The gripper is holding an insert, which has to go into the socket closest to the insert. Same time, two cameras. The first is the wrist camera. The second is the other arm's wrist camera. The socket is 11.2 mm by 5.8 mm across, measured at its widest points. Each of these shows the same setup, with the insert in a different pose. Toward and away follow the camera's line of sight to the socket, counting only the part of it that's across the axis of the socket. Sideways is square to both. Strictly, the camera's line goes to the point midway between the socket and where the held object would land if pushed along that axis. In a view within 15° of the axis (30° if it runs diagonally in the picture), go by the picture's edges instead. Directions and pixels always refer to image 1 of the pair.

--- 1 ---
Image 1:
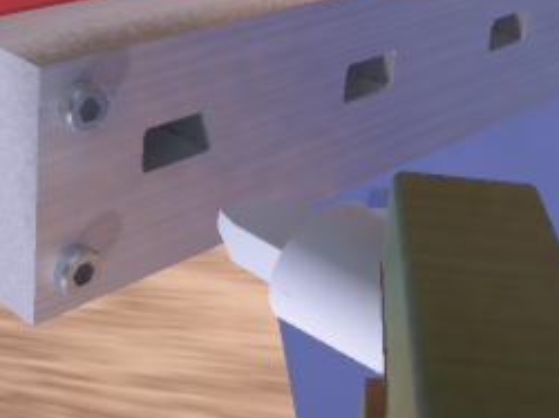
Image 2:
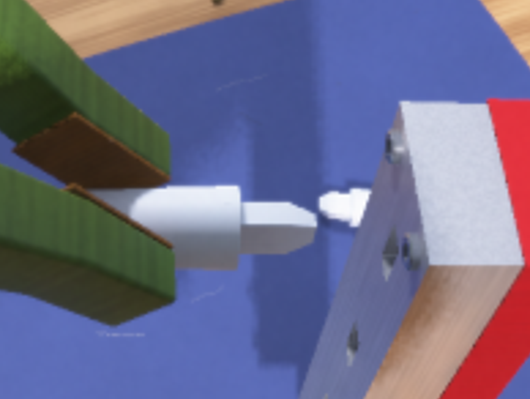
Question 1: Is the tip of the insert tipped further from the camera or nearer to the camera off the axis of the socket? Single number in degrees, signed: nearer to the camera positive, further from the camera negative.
0

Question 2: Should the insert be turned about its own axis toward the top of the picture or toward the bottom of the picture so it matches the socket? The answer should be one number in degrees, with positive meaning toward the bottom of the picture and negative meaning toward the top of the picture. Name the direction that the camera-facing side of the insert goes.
0

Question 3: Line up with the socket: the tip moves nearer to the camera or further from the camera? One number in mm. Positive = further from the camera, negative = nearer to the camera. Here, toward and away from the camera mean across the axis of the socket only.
1
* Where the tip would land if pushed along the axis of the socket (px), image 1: (154, 169)
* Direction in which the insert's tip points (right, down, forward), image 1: [-0.76, -0.31, 0.57]

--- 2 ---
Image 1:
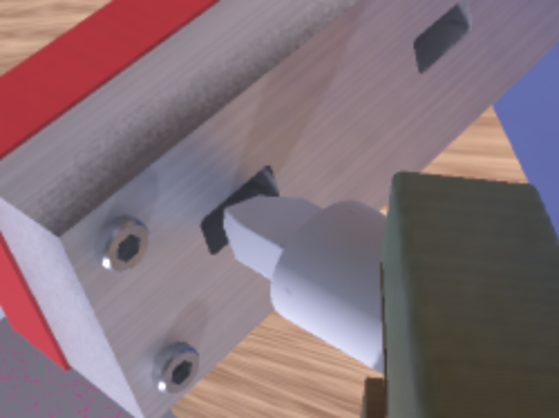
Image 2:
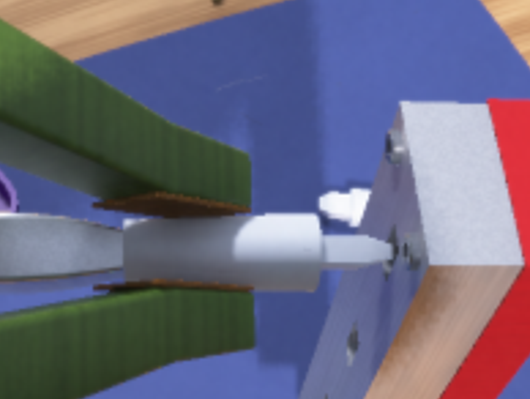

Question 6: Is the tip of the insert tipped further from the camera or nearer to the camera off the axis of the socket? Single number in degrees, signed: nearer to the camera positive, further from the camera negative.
1

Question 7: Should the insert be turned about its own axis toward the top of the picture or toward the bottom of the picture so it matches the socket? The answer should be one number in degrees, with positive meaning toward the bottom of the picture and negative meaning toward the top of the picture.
24

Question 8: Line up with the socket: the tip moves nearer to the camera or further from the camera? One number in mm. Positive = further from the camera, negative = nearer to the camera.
0
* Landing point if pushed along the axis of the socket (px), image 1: (240, 210)
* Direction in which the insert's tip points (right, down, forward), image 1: [-0.74, -0.31, 0.60]

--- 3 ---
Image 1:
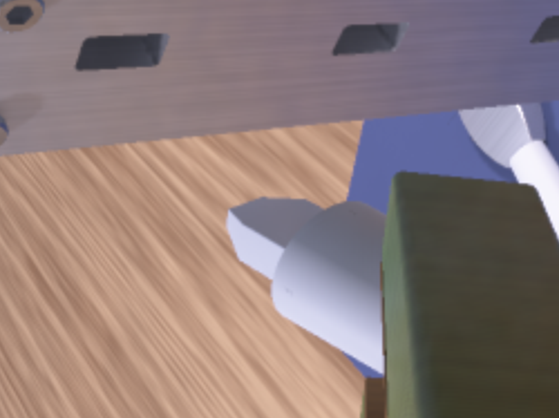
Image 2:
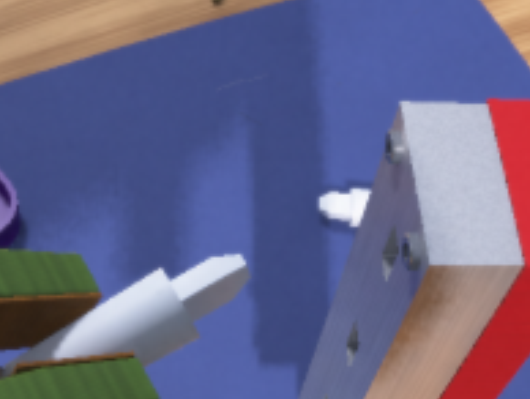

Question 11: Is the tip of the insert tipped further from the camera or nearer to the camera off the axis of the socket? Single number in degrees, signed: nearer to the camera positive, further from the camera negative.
-15

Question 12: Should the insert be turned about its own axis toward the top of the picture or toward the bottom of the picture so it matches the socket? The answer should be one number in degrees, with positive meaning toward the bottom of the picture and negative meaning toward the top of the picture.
0

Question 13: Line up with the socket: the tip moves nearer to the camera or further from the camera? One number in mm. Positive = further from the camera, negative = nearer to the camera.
-5
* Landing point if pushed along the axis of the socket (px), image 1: (170, 59)
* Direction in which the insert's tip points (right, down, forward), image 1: [-0.73, -0.30, 0.61]

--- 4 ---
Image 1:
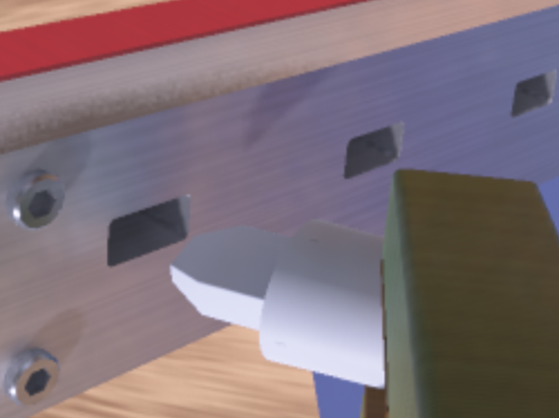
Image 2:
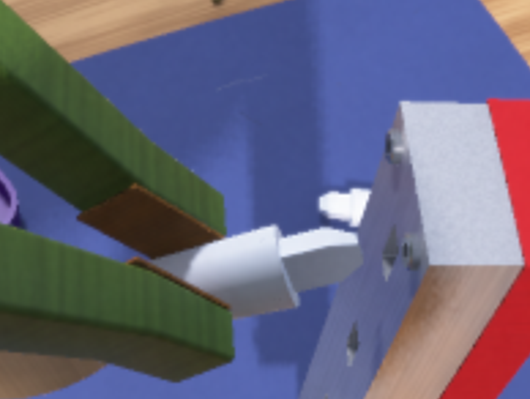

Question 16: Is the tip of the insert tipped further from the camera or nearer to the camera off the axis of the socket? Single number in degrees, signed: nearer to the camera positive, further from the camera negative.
13

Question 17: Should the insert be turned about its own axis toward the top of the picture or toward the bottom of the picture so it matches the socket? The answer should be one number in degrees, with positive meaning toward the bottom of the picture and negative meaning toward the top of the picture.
-14

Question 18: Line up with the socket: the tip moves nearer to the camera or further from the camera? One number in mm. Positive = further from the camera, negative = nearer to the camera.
-1
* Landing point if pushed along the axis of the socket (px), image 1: (154, 239)
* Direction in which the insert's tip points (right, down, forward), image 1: [-0.92, -0.17, 0.35]
